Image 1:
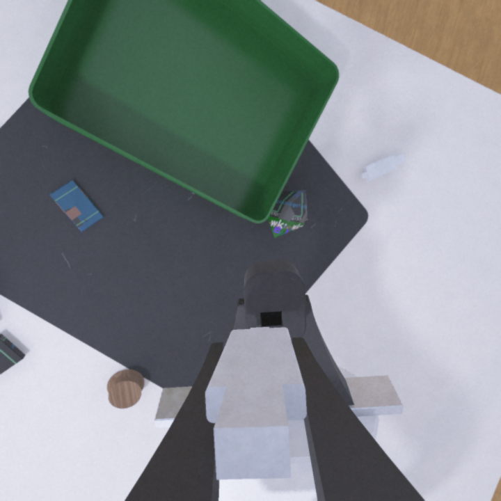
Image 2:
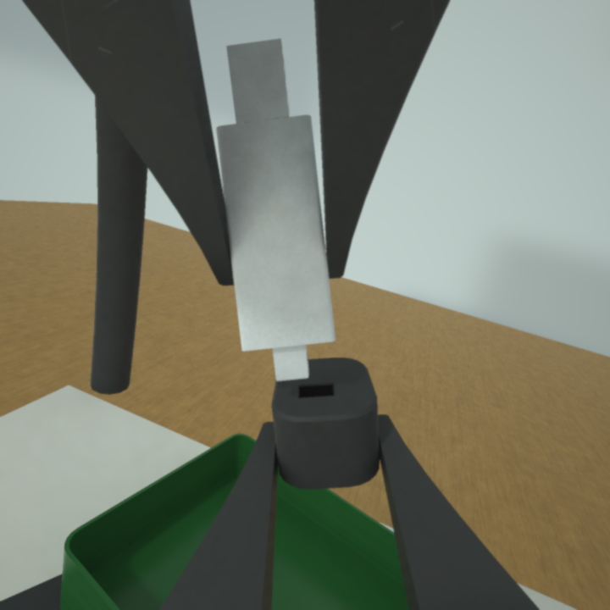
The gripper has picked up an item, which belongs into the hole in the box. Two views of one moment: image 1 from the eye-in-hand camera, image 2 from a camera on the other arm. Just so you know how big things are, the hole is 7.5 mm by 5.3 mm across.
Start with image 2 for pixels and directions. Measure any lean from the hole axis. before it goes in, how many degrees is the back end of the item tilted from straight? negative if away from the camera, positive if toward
-13°
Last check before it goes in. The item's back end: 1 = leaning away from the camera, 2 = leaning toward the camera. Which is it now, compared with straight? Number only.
1
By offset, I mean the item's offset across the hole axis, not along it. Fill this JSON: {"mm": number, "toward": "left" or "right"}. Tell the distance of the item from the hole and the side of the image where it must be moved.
{"mm": 4.6, "toward": "right"}
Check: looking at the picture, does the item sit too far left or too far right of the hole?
Too far left
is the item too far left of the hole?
yes
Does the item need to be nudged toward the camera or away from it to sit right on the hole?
Away from it
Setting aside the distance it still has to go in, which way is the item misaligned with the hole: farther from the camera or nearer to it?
Nearer
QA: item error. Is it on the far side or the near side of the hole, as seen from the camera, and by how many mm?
Near side, 2.6 mm
